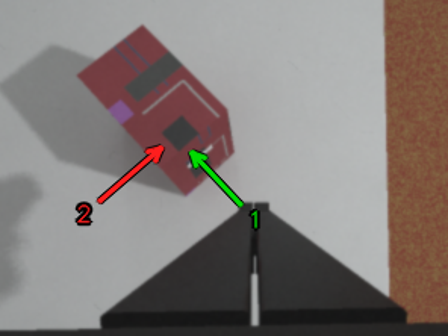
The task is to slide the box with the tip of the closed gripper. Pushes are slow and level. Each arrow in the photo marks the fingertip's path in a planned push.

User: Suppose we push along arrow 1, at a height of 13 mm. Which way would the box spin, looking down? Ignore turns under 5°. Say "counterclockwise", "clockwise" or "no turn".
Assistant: no turn
